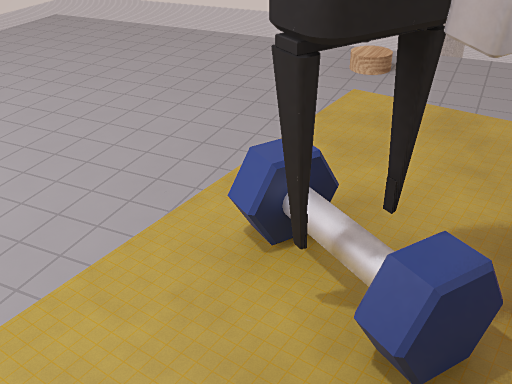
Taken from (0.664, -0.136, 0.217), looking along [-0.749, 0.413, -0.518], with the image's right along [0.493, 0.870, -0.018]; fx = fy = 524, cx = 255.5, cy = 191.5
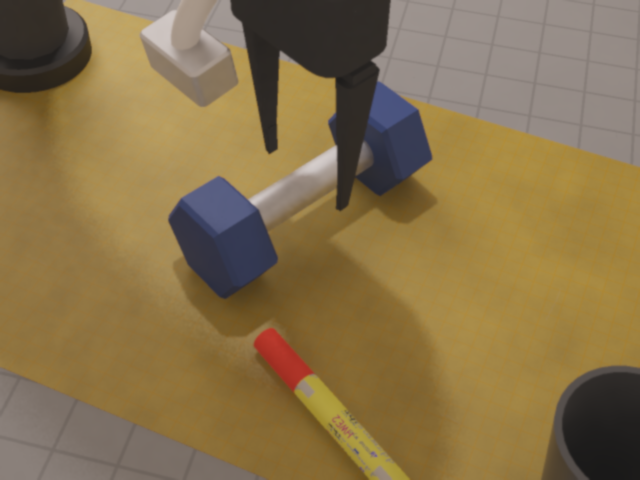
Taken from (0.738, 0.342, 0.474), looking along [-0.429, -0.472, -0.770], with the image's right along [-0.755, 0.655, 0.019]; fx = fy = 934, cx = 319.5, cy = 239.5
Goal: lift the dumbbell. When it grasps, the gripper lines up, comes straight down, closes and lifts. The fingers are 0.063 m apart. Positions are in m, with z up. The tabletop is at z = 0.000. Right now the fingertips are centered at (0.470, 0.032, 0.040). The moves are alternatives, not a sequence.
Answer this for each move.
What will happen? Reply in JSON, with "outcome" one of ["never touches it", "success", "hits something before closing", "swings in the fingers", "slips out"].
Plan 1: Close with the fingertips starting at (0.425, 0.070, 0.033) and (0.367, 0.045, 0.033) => {"outcome": "slips out"}
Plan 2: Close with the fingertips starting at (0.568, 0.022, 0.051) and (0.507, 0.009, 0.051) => {"outcome": "slips out"}
